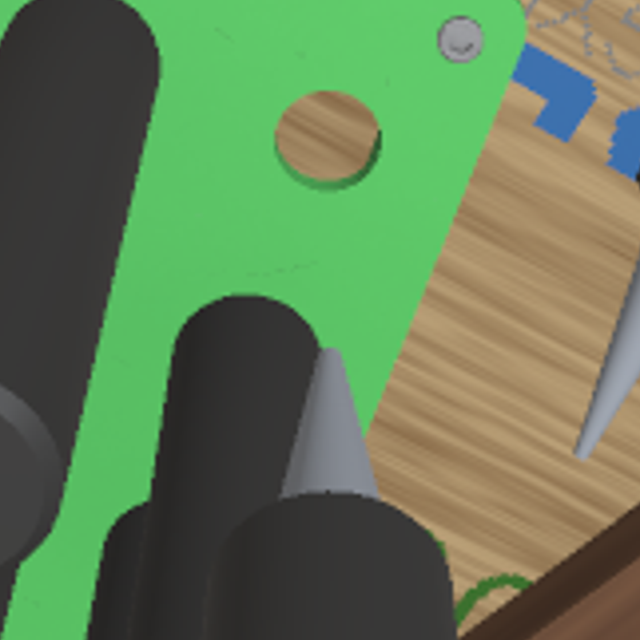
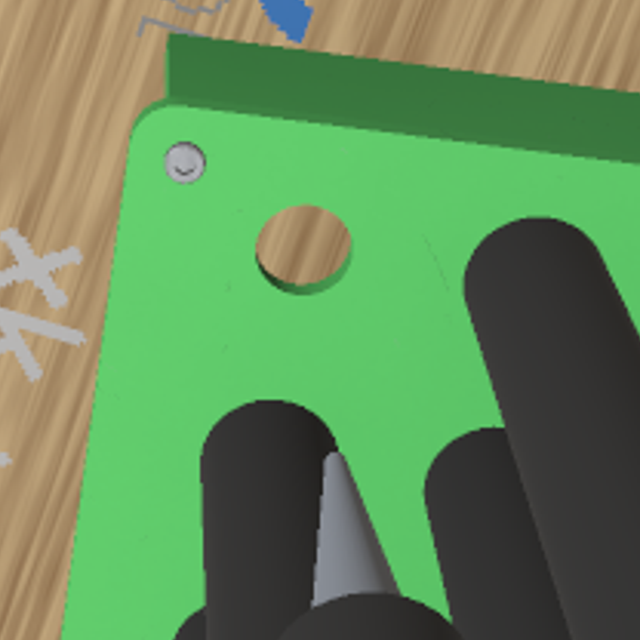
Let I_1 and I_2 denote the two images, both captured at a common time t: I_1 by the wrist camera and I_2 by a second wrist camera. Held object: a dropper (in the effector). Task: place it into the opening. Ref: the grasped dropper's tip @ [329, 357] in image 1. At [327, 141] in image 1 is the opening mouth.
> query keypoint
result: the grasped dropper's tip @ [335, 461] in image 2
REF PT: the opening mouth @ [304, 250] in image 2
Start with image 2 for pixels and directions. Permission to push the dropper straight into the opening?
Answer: Yes. It's lined up and straight, so slide it straight in.
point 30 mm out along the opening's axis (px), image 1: [326, 277]
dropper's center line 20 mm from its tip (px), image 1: [329, 497]
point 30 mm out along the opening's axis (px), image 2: [325, 385]
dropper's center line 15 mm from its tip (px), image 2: [350, 557]
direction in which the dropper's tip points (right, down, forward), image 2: [0.00, -0.31, 0.95]
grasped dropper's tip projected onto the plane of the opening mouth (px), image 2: [302, 248]
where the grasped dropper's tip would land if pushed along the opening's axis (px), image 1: [330, 140]
